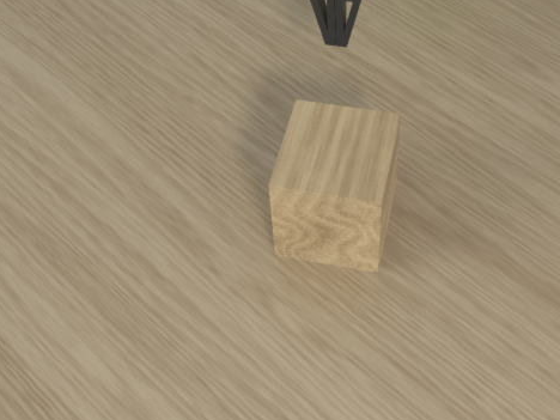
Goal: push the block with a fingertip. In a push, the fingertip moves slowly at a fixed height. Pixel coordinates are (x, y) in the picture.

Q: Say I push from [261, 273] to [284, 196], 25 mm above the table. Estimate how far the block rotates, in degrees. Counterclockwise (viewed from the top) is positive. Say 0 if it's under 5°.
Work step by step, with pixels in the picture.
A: In the picture, it goes mostly up.
The center of mass is at [336, 186].
The push's line passes left of the center of mass.
Pushing up, left of the center of mass, turns it clockwise.
Answer: -14
